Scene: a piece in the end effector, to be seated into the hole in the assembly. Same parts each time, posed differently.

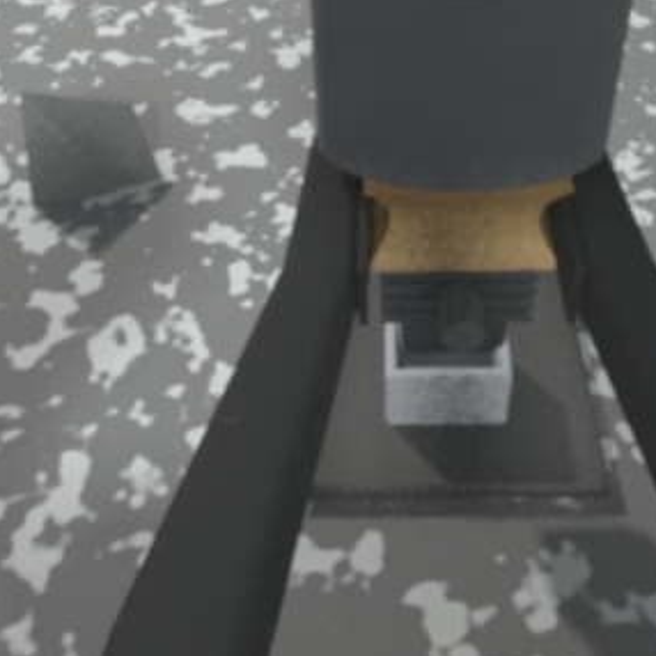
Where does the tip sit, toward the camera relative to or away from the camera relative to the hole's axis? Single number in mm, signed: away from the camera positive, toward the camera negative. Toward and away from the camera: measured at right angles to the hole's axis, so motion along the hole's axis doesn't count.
-5.3

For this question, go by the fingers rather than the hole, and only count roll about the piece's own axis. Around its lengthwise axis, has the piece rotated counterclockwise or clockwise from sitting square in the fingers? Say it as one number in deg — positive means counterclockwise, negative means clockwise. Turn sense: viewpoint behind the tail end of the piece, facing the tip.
+1

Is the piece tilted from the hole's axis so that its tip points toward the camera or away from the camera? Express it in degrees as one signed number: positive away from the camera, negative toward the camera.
0

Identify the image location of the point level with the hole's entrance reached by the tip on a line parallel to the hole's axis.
(448, 363)

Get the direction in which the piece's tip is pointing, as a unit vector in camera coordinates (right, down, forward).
[-0.01, 0.80, 0.60]

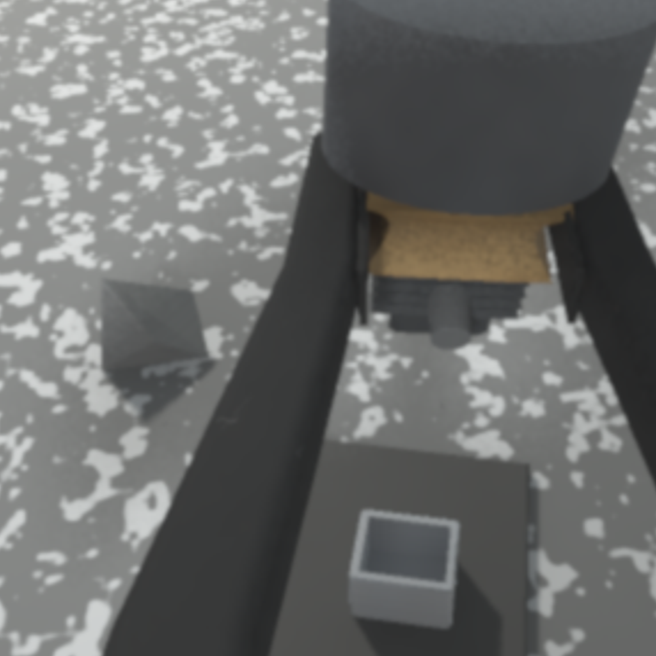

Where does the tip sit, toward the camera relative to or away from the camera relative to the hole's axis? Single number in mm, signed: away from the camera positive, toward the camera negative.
-3.4

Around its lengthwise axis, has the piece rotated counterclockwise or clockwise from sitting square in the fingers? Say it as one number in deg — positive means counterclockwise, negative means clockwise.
-1

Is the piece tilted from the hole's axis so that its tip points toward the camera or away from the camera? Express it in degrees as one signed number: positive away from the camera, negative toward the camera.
+14

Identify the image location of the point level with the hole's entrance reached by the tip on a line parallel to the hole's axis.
(423, 564)

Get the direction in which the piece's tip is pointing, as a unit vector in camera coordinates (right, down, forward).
[-0.08, 0.70, 0.71]

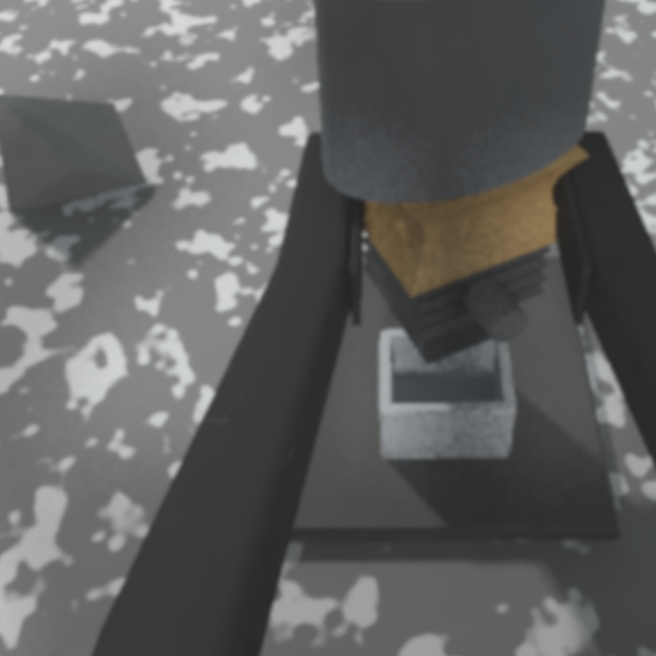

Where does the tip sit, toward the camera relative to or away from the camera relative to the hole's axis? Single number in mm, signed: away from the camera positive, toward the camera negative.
+4.3

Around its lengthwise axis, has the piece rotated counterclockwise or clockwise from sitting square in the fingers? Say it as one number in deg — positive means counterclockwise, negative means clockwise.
+27

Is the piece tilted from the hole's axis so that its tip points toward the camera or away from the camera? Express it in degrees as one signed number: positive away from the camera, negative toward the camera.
-2

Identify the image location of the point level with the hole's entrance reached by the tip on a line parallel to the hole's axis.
(449, 346)

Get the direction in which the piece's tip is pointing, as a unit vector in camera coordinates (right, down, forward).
[0.00, 0.80, 0.60]

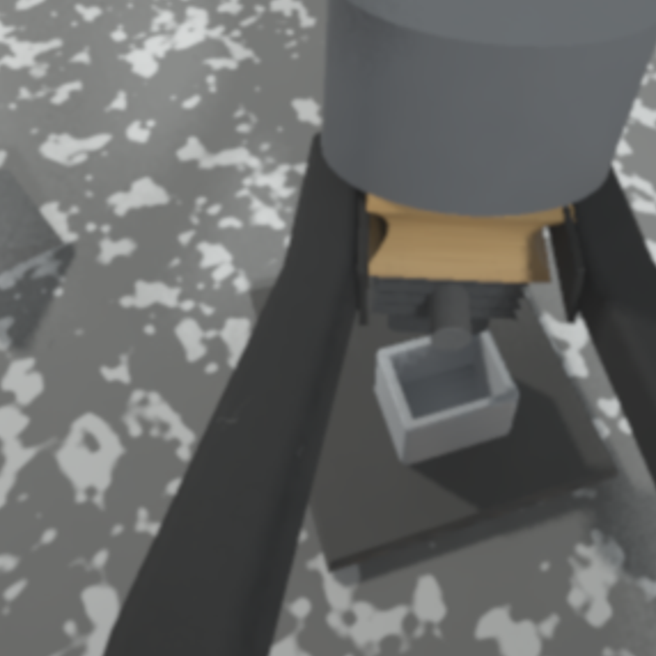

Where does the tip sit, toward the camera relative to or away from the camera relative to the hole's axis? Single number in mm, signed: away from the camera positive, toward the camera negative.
+2.3

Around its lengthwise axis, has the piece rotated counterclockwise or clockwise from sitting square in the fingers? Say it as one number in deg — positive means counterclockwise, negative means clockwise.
0

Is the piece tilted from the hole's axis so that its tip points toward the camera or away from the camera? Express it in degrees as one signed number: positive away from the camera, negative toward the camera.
+1

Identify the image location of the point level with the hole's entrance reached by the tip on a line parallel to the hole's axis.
(427, 357)

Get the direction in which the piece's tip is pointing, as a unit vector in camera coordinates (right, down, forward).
[-0.08, 0.69, 0.72]

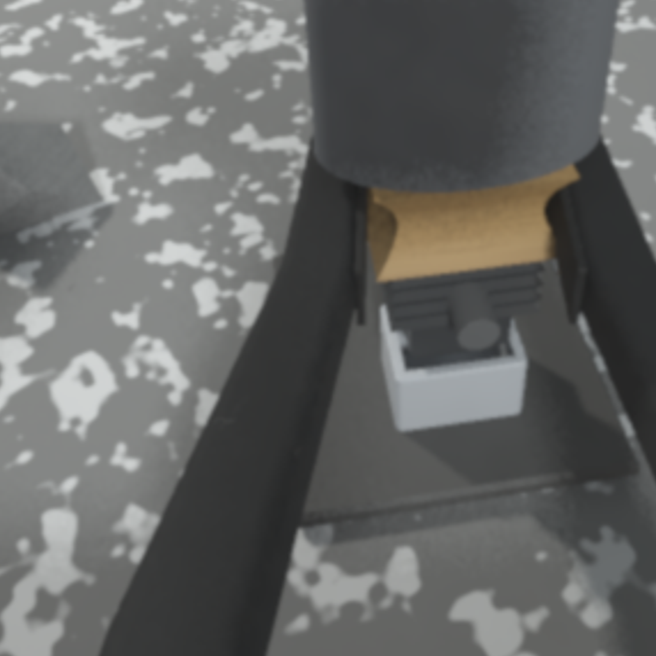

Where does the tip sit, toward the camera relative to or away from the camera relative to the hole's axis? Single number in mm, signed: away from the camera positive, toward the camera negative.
-0.4

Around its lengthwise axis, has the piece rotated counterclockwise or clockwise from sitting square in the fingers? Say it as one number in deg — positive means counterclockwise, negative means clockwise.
+9

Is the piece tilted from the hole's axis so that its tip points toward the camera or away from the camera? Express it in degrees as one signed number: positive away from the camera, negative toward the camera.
0

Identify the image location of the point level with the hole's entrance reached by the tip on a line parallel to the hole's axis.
(451, 334)

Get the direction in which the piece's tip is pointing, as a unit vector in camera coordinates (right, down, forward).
[0.01, 0.81, 0.59]

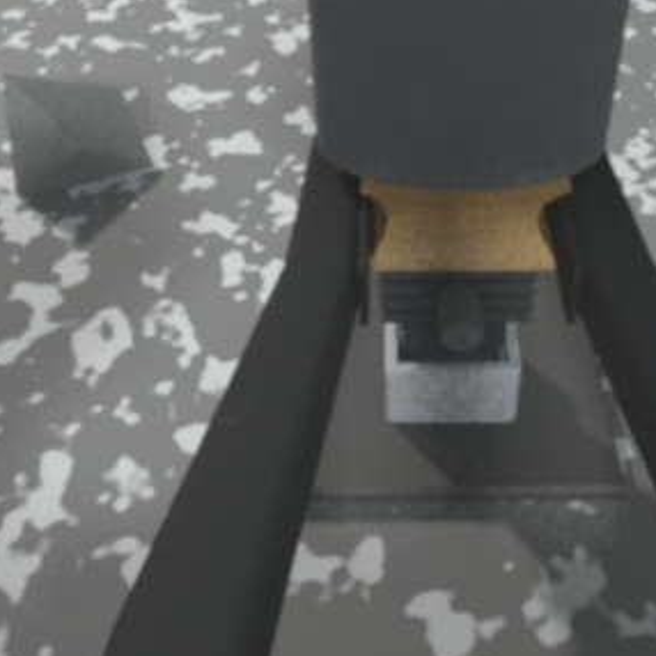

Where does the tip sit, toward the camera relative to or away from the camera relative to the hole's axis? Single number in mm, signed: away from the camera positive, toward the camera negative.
0.0

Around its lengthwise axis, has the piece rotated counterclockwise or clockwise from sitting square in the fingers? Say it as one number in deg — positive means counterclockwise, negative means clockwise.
0

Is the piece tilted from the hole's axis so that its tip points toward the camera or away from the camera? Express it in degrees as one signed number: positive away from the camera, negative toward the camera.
0

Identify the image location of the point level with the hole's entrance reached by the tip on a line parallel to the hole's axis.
(450, 330)

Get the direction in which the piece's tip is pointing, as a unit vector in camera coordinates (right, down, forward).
[0.00, 0.80, 0.60]

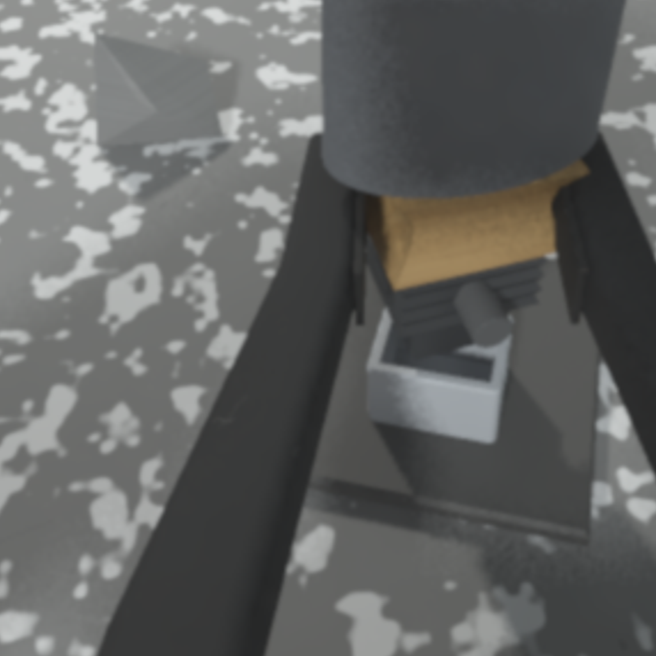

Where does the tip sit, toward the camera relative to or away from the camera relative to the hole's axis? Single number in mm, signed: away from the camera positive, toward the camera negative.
+2.1

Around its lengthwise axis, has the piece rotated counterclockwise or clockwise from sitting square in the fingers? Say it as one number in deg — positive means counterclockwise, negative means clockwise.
+19

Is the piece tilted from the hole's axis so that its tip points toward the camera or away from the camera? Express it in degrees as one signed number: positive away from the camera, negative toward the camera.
0

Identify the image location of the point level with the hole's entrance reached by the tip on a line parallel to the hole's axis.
(444, 330)

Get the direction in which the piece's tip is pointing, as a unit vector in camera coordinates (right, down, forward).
[-0.04, 0.79, 0.61]
